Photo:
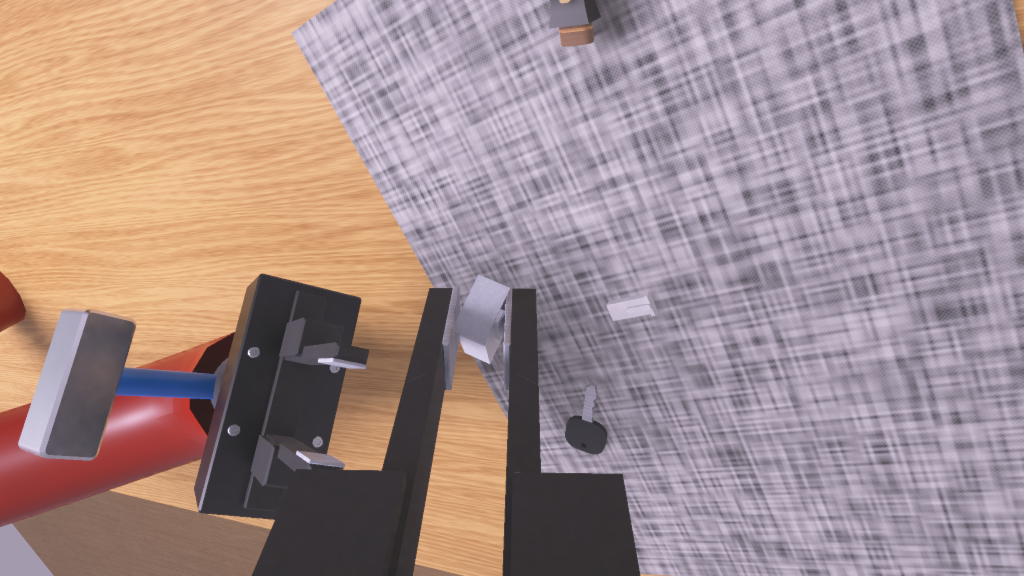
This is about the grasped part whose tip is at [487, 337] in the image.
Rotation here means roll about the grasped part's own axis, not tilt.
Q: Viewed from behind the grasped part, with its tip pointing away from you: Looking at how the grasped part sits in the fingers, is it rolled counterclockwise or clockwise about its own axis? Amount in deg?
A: Clockwise, 24°
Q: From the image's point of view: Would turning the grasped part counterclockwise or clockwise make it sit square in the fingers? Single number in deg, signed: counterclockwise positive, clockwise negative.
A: 24
